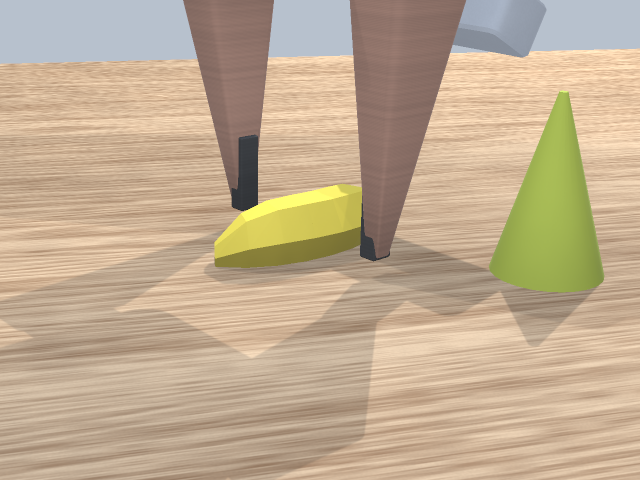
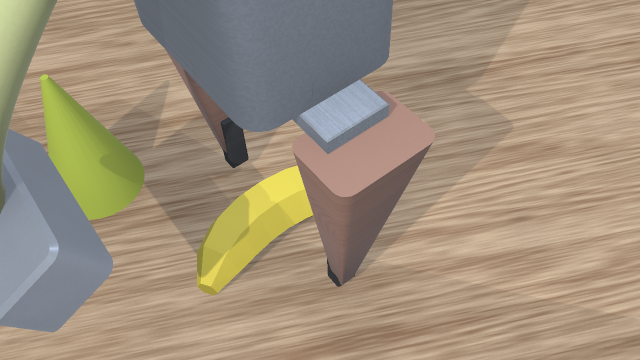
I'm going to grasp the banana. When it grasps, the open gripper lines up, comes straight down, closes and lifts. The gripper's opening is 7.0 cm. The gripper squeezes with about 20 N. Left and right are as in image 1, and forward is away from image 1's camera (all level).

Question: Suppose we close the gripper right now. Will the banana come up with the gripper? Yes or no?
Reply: Yes
